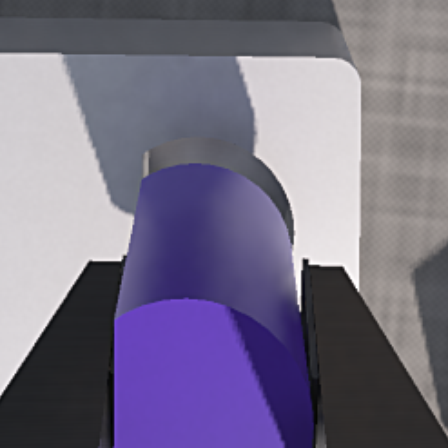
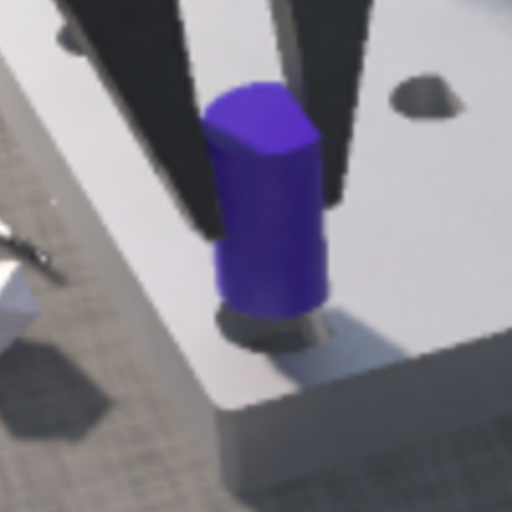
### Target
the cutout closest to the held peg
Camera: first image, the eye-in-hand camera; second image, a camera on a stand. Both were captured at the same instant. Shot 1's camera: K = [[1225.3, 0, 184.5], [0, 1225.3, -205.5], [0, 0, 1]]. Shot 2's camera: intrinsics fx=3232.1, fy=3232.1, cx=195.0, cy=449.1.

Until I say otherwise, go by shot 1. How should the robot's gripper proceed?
It's lined up and straight, so push it straight in.
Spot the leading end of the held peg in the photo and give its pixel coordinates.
(195, 257)
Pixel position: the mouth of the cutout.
(198, 231)
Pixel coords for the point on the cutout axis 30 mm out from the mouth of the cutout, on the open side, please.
(191, 353)
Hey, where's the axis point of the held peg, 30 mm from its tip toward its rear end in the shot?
(187, 395)
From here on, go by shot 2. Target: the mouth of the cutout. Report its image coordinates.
(280, 314)
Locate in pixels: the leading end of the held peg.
(278, 280)
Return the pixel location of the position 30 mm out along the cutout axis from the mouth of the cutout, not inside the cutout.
(269, 176)
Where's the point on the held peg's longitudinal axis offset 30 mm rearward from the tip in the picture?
(267, 140)
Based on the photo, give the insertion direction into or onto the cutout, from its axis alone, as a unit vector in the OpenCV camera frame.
[0.08, 0.77, 0.64]
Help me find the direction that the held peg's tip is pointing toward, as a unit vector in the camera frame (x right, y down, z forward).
[0.08, 0.77, 0.64]
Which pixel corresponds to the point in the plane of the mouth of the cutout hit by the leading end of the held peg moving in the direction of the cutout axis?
(280, 313)
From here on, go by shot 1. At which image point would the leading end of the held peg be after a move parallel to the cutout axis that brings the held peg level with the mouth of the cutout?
(197, 232)
